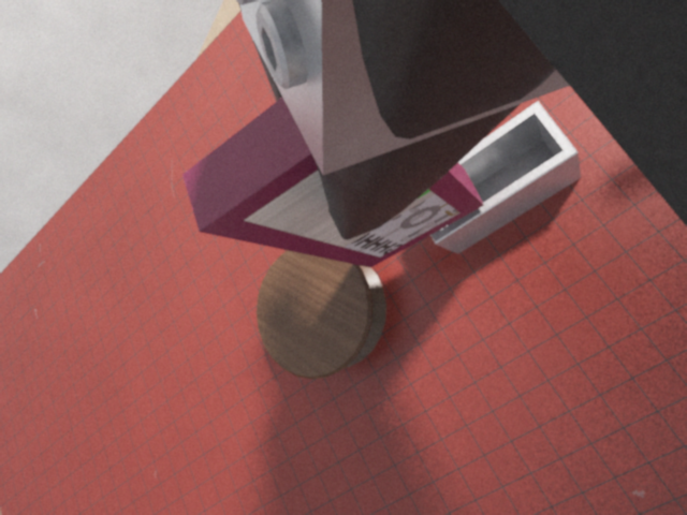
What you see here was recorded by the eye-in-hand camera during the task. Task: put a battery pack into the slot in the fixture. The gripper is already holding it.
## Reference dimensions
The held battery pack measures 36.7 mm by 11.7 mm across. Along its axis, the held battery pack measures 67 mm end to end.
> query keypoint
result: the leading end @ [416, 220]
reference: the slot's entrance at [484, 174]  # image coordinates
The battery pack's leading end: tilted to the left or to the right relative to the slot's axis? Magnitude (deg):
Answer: 0°
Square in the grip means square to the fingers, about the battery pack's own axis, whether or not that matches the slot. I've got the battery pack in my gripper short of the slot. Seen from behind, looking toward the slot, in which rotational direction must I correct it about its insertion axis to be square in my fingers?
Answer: Counter-clockwise
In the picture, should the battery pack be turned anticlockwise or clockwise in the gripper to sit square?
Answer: anticlockwise
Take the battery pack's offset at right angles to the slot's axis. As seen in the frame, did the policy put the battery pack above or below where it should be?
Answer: Below
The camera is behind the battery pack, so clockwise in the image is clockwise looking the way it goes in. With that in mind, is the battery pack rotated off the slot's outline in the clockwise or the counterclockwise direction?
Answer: It's rotated off in the clockwise direction.
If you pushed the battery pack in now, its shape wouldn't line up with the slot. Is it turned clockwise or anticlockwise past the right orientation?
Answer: It's turned clockwise past it.
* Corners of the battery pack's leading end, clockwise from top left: [356, 233], [464, 169], [484, 205], [370, 268]
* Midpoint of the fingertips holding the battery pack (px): [325, 181]
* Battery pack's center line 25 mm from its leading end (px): [379, 201]
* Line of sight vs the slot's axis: 20°
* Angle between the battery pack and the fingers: 34°
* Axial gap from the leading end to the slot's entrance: 2.4 mm
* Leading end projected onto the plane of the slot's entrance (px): [419, 221]
